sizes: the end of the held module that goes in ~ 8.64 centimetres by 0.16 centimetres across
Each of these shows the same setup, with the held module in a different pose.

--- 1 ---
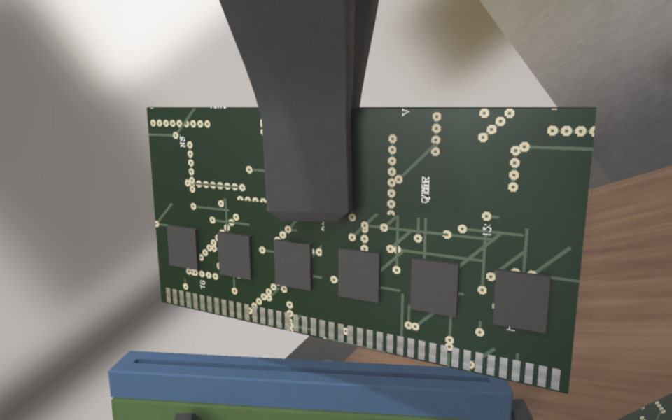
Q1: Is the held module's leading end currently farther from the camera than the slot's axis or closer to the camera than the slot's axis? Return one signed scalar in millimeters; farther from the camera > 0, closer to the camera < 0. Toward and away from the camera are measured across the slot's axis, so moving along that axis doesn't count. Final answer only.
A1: -20.9
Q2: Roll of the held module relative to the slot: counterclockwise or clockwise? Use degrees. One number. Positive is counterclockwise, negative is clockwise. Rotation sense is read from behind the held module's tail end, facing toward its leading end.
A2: -21
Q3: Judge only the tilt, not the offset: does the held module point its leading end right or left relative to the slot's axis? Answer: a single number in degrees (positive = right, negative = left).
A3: 0
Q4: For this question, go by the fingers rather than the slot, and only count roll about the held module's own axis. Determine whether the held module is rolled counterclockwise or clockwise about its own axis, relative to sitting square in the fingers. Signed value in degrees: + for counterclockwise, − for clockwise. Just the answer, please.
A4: -16
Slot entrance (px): x=305, y=370

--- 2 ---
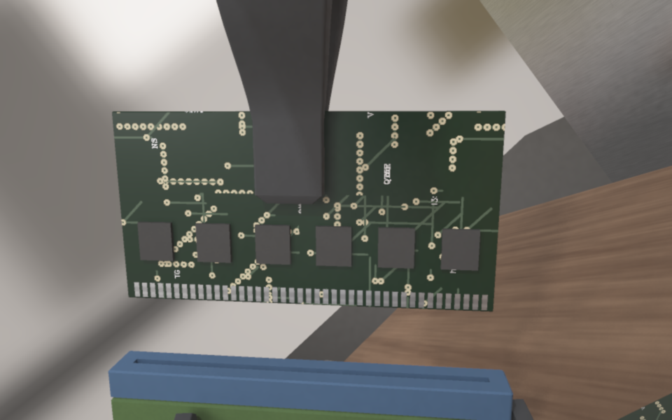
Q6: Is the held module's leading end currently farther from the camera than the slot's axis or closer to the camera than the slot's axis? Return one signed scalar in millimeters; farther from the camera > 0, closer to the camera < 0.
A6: 0.0
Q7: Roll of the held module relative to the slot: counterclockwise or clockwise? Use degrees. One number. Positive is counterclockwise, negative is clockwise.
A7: 0
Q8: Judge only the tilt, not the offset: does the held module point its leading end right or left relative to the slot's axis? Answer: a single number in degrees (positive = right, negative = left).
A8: 0
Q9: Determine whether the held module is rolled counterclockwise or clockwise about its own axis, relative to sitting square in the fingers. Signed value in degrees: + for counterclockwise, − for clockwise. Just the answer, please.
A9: 0
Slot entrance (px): x=305, y=370
